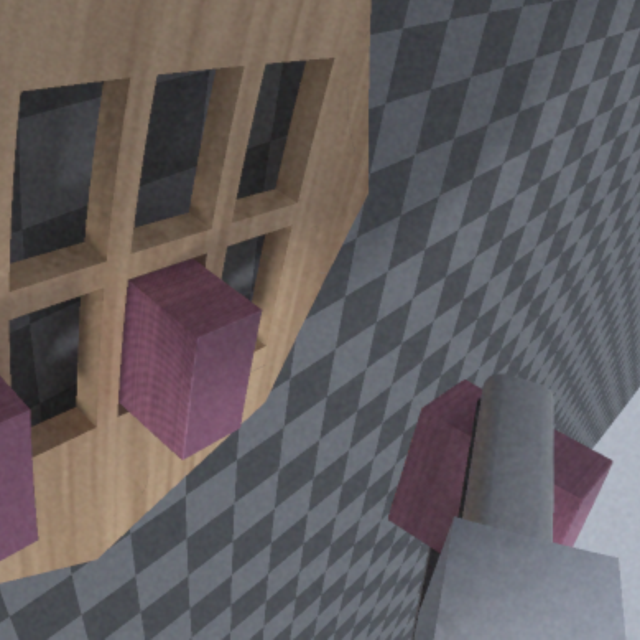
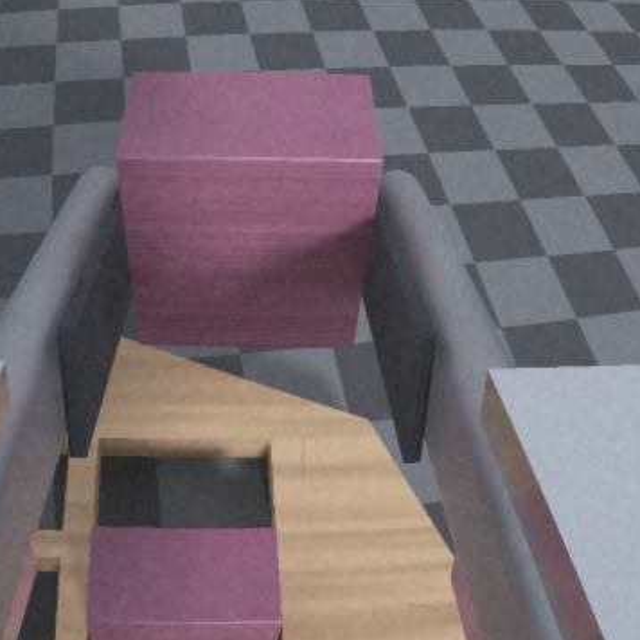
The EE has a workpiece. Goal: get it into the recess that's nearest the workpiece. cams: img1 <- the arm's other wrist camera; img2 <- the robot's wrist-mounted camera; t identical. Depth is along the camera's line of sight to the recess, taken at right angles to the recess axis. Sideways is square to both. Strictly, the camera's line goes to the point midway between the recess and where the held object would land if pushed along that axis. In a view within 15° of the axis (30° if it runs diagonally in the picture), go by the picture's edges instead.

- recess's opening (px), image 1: (248,300)
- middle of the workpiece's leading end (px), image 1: (424,449)
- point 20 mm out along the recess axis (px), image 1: (322,354)
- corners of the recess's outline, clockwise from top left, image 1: (227,246), (292,224), (266,346), (205,375)
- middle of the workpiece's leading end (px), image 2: (247,302)
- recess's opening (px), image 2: (184,484)
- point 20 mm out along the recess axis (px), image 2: (183,422)
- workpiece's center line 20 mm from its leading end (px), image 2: (249,189)
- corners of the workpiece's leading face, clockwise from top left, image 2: (150,259), (345,261), (353,349), (140,346)
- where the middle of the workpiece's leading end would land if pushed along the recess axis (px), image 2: (233,467)
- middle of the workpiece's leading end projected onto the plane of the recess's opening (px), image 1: (253,329)

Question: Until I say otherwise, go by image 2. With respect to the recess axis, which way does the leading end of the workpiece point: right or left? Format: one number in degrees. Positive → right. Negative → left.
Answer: 3

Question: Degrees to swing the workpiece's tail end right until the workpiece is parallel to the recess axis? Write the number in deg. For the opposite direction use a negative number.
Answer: 3

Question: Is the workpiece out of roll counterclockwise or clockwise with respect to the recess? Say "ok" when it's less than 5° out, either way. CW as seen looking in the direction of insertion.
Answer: ok

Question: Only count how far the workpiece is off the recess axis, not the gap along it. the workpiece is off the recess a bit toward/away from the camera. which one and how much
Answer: away, 4 mm

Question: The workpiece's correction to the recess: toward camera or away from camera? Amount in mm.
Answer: Toward camera, 4 mm.

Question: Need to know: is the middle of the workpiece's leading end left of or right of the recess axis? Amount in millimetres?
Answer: 8 mm right

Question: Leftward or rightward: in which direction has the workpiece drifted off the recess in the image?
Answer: Rightward
